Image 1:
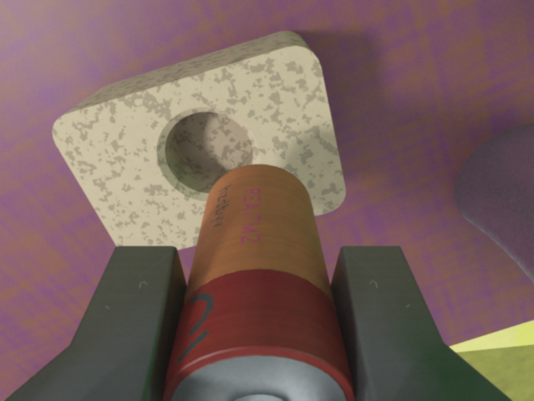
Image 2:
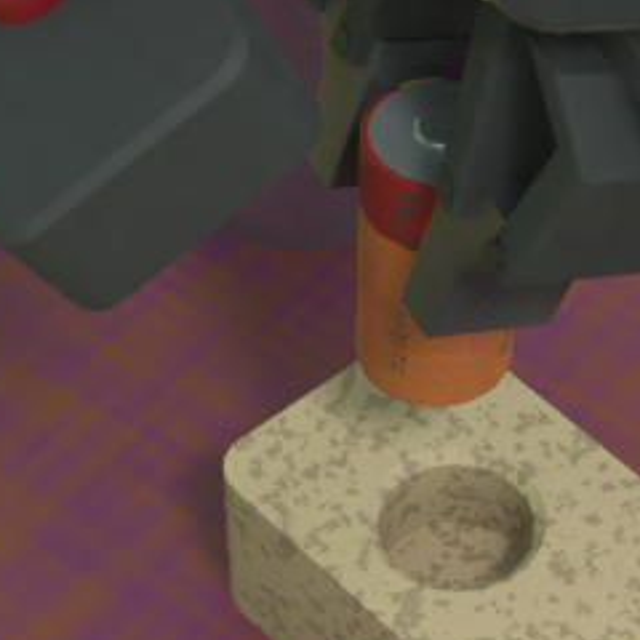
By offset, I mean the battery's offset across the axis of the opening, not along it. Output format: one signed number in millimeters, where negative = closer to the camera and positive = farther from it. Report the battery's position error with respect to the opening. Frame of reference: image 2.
15
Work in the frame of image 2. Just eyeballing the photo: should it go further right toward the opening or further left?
It should go further right.
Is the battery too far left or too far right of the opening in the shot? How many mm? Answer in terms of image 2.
Left, 5 mm
